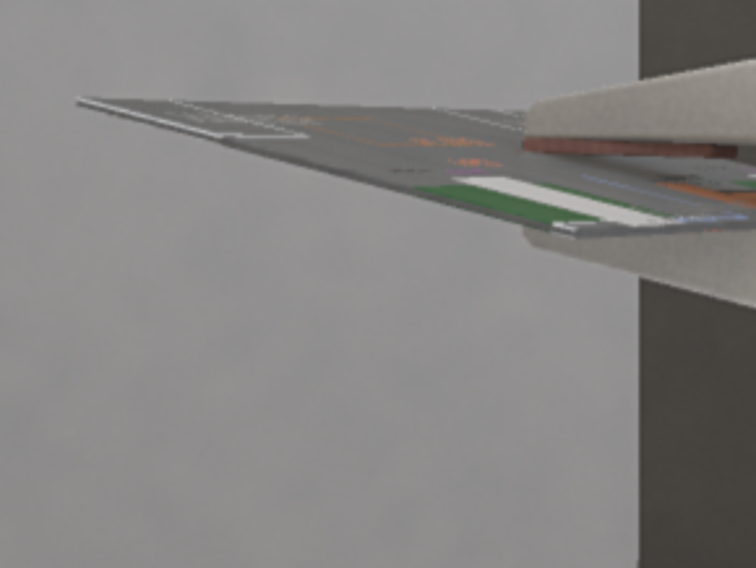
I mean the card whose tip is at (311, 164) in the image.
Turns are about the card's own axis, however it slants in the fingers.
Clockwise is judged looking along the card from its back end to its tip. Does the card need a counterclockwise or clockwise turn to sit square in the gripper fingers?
Clockwise
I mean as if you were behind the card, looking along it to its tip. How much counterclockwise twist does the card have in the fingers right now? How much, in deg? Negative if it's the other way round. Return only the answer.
11
